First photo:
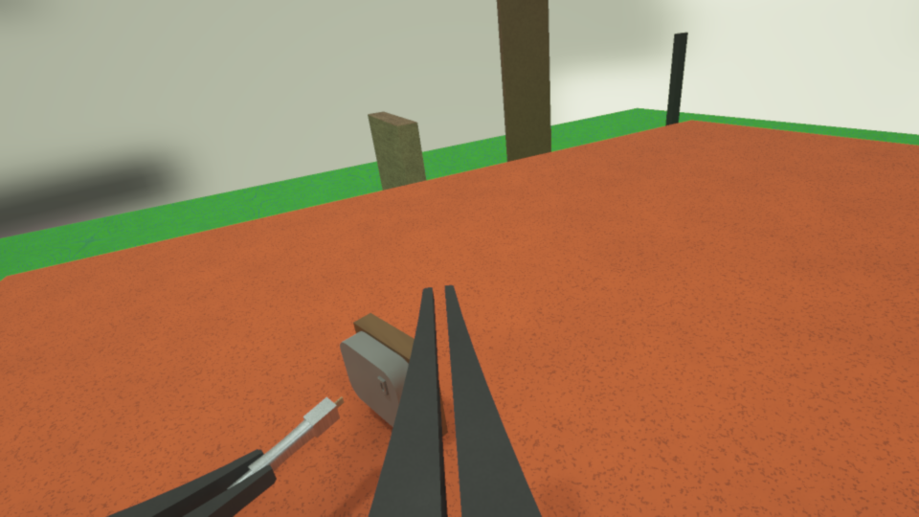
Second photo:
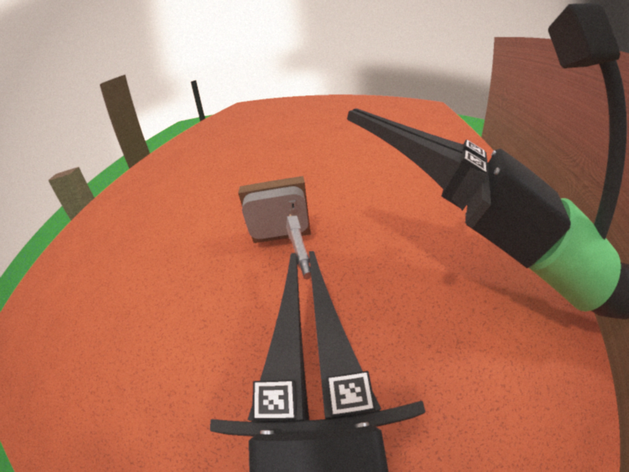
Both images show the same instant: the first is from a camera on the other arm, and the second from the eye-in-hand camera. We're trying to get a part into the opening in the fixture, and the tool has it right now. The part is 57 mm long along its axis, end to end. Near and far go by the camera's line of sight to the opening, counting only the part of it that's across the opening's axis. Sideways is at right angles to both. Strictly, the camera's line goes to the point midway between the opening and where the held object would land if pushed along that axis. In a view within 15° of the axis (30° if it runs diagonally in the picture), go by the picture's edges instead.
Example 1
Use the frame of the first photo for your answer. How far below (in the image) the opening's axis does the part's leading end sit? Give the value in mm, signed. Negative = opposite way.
-5.4
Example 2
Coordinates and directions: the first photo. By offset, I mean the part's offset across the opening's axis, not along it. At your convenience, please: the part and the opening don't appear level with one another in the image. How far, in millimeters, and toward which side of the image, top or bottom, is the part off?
Toward the top, 5.4 mm
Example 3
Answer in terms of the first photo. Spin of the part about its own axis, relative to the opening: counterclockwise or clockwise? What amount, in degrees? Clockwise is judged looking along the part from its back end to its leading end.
Hard to tell from this view: somewhere between 28° clockwise and 18° counterclockwise. I'd look again from closer, or from another side.
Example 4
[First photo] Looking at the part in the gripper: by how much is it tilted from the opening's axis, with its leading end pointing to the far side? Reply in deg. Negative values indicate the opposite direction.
2
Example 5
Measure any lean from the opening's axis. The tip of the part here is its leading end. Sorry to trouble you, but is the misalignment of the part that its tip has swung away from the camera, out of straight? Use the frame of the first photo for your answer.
Yes
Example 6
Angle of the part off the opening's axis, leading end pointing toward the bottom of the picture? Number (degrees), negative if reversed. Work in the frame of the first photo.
-7
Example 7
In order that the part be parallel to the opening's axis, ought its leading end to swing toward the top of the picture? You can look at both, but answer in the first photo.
no
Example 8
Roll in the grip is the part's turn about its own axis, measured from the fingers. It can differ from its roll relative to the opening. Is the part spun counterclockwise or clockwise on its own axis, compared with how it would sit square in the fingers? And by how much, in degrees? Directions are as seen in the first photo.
Can't tell exactly from this view: probably between 45° clockwise and 0°. I'd look again from closer, or from another side.
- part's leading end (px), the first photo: x=342, y=399
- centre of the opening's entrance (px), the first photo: x=381, y=386
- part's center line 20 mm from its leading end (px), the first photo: x=308, y=429
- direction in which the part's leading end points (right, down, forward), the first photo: [0.62, -0.47, 0.63]
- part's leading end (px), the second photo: x=290, y=216
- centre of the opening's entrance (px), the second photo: x=293, y=206
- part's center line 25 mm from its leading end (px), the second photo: x=296, y=239
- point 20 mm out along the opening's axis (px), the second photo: x=295, y=220
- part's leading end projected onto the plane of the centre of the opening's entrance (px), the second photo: x=288, y=202
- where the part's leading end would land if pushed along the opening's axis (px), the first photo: x=376, y=377
